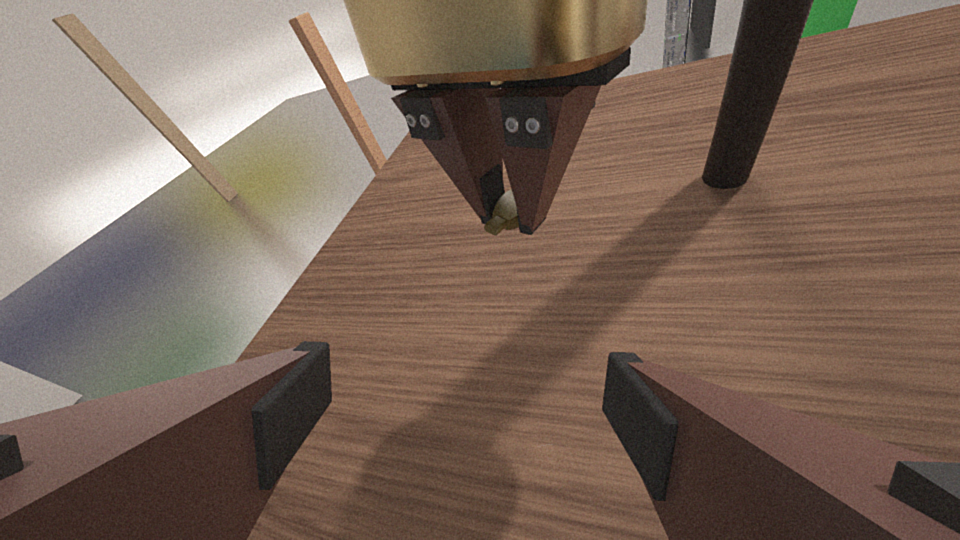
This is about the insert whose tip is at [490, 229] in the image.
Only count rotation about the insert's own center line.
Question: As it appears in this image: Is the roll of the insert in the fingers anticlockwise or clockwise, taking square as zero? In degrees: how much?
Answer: Clockwise, 14°
